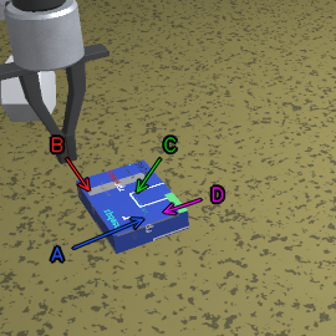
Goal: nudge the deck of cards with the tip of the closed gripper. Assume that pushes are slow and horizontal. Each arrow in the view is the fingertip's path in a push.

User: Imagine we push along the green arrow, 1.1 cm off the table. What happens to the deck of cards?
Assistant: It slides, and turns counterclockwise by about 15° (seen from above).
